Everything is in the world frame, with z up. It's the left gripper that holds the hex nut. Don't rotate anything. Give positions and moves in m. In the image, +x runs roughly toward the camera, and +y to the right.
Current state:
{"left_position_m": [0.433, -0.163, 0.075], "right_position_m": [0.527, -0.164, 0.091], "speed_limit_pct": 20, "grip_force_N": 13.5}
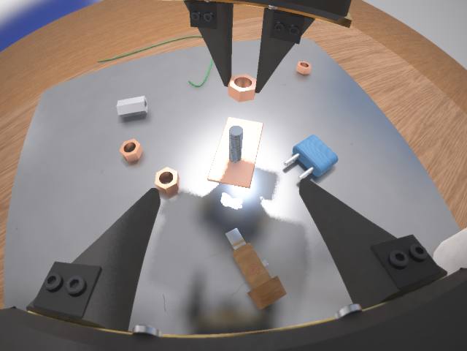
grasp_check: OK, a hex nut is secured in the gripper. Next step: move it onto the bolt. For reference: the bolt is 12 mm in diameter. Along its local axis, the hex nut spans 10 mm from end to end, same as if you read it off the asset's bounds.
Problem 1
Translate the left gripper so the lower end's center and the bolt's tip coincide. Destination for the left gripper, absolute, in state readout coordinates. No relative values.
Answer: [0.444, -0.166, 0.045]
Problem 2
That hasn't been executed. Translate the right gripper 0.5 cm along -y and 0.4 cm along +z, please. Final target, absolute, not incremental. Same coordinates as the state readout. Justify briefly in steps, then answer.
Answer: Now at [0.527, -0.164, 0.091]
Move by [0.000, -0.005, 0.004]
x: 0.527 + 0.000 = 0.527
y: -0.164 - 0.005 = -0.169
z: 0.091 + 0.004 = 0.095
Answer: [0.527, -0.169, 0.095]
